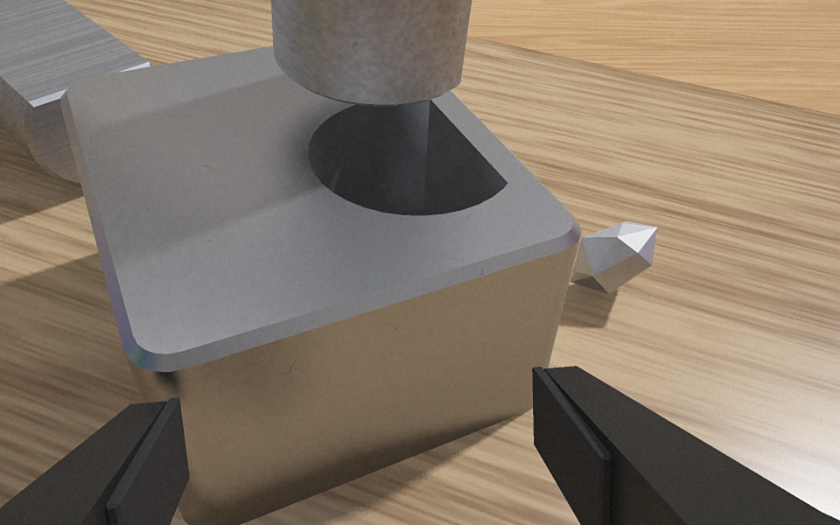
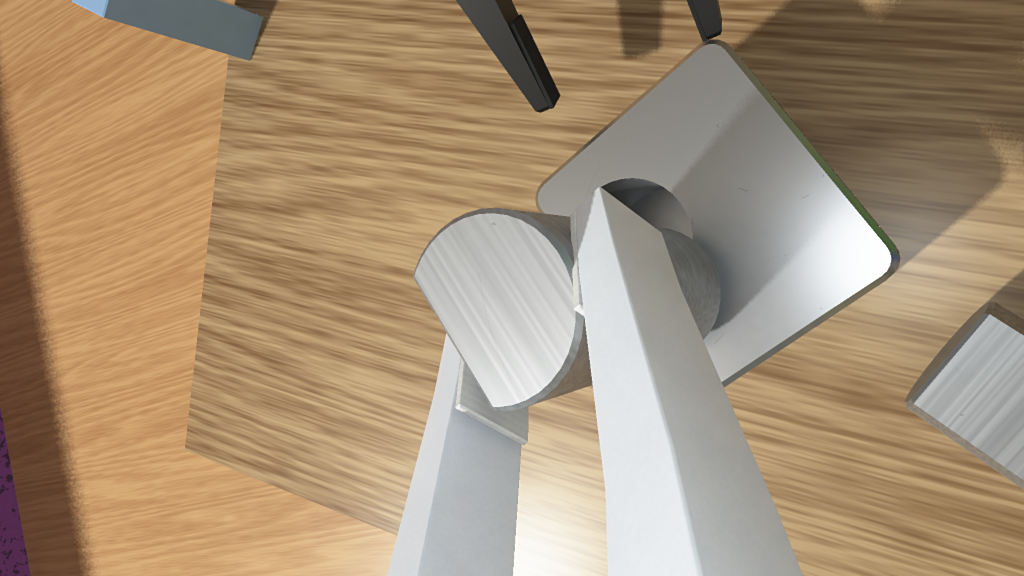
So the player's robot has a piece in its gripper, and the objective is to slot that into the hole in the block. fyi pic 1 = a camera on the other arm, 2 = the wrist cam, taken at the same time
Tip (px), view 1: (373, 56)
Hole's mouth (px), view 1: (413, 150)
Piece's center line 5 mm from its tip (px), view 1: (374, 34)
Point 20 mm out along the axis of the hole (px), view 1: (416, 59)
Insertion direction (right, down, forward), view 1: [-0.05, 0.73, 0.68]
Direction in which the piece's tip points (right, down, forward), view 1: [-0.09, 0.72, 0.69]
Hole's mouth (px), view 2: (628, 242)
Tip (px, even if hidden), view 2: (655, 294)
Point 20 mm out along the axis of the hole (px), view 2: (608, 241)
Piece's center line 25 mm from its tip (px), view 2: (625, 296)
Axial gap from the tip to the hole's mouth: 10.8 mm
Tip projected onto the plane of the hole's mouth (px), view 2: (664, 292)
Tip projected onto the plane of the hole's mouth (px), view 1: (373, 101)

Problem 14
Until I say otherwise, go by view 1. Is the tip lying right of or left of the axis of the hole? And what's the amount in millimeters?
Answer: 8.5 mm left

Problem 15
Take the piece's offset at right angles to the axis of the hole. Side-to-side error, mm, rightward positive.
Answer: -8.5 mm

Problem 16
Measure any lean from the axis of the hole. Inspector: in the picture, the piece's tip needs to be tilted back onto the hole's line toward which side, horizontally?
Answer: Right

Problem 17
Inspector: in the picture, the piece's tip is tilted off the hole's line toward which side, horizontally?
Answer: Left

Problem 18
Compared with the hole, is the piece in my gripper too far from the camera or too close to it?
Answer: It's too far from the camera.

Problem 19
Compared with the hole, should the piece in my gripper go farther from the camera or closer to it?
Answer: It should go closer to the camera.

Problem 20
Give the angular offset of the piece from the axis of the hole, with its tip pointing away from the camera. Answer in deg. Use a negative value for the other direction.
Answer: 1.0

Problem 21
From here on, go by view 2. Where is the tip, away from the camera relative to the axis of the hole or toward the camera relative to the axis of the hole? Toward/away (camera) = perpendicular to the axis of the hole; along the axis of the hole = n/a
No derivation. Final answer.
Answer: Toward

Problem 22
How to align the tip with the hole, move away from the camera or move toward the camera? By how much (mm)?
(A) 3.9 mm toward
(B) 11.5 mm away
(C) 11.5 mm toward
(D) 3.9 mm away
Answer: B
